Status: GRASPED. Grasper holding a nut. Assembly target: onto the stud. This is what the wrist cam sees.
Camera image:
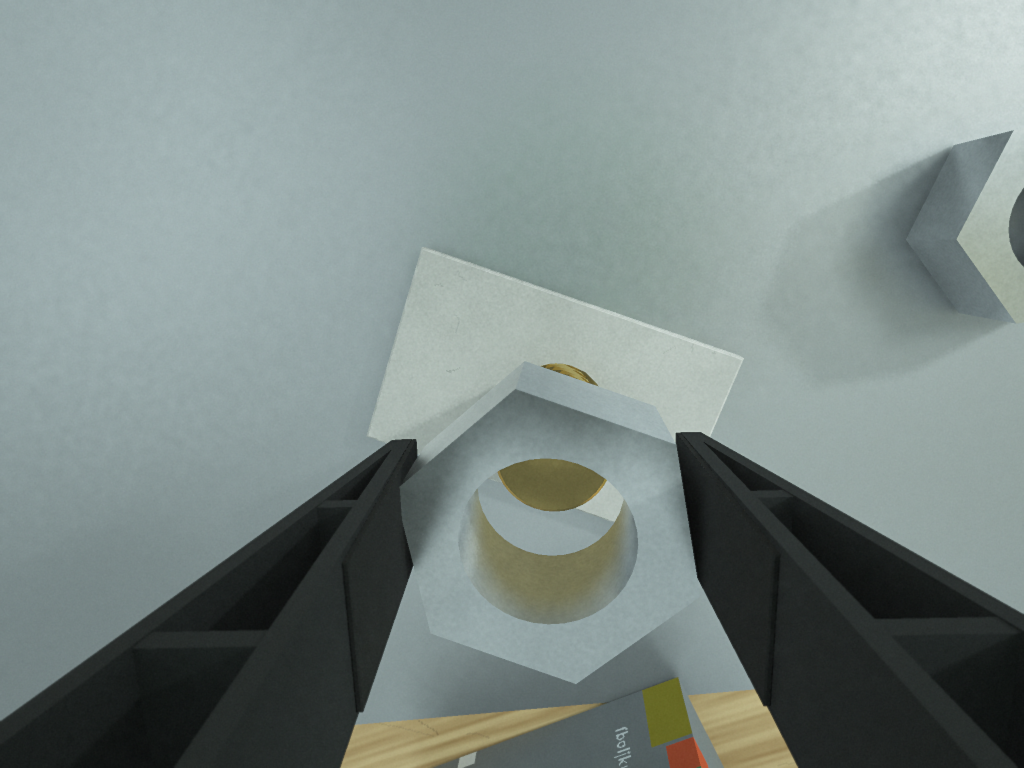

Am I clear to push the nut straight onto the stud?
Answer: Yes. It's lined up and straight, so guide it straight on.
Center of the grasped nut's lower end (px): (550, 488)
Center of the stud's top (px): (553, 457)
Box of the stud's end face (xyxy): [497, 403, 609, 509]
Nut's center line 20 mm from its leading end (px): (547, 542)
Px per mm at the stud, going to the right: 5.2
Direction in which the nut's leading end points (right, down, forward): [0.08, -0.22, 0.97]
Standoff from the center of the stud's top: 16.6 mm
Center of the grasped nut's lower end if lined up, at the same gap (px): (550, 489)
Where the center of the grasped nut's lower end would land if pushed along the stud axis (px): (552, 456)
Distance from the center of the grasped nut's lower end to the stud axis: 0.3 mm
